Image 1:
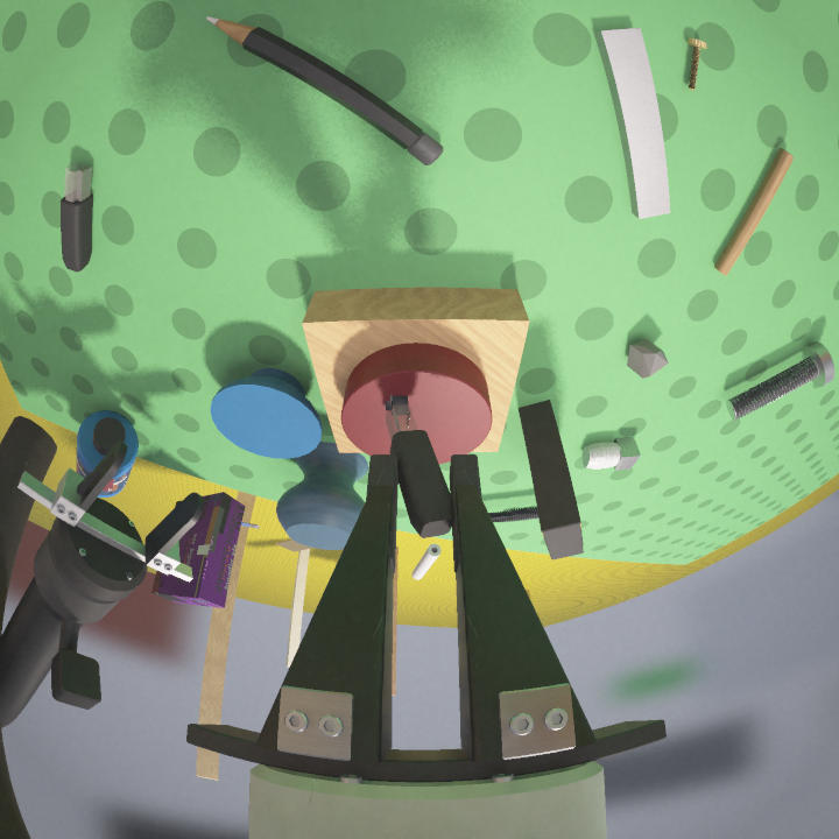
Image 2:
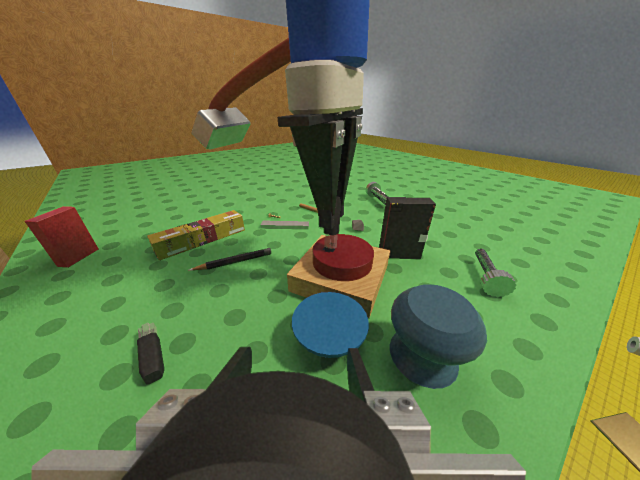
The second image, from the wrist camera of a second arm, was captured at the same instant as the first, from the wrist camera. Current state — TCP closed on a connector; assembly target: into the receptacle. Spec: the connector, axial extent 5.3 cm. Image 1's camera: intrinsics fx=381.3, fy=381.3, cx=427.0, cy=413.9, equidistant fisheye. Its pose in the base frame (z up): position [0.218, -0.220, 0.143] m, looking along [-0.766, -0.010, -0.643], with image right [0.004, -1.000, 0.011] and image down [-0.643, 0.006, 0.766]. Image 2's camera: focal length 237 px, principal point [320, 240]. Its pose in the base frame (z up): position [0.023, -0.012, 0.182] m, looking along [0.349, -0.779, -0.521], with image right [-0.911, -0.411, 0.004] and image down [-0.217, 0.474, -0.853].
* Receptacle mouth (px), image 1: [399, 405]
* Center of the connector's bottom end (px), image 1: [399, 414]
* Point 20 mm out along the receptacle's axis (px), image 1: [397, 445]
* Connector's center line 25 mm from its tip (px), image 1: [414, 462]
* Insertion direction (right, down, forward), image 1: [-0.01, -0.77, 0.64]
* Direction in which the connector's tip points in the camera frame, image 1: [-0.28, -0.69, 0.67]
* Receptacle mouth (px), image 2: [329, 249]
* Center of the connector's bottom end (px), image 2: [330, 247]
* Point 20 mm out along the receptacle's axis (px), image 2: [329, 233]
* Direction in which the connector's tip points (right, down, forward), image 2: [-0.05, 0.96, 0.27]
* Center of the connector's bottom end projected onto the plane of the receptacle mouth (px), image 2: [330, 249]
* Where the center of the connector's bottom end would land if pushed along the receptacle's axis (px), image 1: [399, 408]
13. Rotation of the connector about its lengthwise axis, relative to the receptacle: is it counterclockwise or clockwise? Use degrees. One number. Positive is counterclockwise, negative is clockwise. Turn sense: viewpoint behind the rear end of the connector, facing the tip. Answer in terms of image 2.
-11
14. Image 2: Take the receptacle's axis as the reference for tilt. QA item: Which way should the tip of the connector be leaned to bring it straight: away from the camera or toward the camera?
The tip should be leaned 16° away from the camera.
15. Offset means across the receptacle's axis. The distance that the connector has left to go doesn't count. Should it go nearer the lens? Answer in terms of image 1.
Yes
